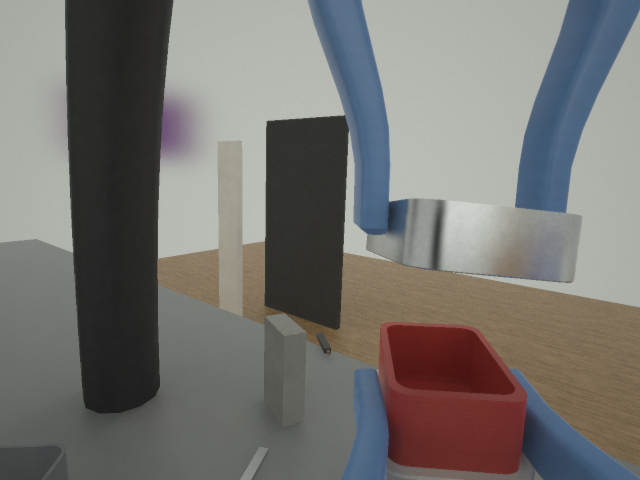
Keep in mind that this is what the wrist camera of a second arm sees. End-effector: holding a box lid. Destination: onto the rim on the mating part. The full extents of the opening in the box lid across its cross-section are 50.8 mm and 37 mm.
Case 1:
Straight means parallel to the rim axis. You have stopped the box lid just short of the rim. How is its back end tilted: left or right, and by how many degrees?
Right, 2.6°
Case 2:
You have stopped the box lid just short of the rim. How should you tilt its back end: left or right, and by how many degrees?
Left, 2.6°
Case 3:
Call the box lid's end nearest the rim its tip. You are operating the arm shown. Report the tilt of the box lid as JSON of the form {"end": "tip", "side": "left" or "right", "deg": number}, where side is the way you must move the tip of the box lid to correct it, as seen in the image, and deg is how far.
{"end": "tip", "side": "right", "deg": 2.6}
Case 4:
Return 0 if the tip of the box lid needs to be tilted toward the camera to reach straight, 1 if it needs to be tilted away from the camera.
1
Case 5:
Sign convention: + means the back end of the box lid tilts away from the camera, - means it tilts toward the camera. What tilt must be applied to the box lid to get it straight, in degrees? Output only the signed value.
-8.4
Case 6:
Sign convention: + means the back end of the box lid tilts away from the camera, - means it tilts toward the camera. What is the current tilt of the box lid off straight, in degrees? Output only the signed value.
+8.4
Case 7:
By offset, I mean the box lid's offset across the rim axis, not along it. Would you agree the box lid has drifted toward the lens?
Yes
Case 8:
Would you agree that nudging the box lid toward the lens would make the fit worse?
Yes
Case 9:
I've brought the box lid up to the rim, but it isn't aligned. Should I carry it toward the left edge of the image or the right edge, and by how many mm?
The left edge, 0.8 mm
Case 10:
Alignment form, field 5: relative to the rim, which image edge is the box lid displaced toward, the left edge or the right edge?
Right edge
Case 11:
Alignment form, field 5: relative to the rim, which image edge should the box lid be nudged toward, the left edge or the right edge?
Left edge
